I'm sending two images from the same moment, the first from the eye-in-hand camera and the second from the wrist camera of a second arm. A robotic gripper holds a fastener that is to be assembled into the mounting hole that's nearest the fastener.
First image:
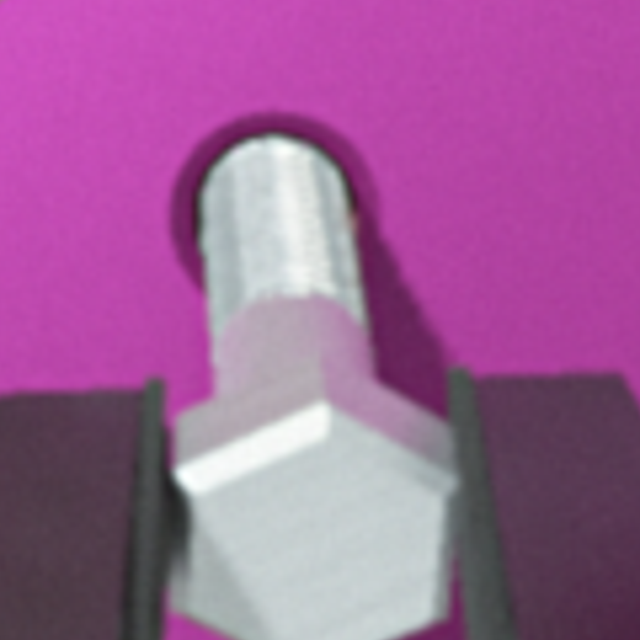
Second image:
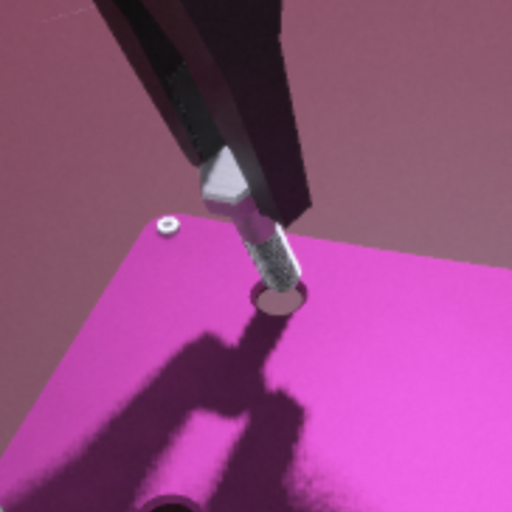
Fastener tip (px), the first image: x=274, y=203
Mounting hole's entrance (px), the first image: x=275, y=217
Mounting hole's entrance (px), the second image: x=279, y=294
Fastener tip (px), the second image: x=282, y=277
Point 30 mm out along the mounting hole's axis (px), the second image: x=266, y=184
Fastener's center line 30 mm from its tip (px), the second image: x=240, y=192
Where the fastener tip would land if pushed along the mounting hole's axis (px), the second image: x=284, y=291
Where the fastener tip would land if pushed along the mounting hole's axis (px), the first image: x=273, y=191
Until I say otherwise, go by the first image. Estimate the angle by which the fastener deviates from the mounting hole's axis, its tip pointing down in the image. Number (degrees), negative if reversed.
-15.9
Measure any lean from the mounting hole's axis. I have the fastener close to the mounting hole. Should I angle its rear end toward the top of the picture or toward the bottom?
Top
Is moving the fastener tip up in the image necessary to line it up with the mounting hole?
No
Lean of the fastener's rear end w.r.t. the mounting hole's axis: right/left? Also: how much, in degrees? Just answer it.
Right, 2.1°
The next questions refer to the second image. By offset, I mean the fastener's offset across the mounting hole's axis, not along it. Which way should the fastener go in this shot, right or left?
It should go left.
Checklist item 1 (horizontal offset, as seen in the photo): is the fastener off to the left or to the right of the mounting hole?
Right
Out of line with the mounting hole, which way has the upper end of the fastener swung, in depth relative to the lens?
Toward the lens
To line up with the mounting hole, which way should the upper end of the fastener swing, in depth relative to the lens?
Away from the lens
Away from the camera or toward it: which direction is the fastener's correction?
Toward the camera.
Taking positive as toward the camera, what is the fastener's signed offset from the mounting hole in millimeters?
-0.9 mm
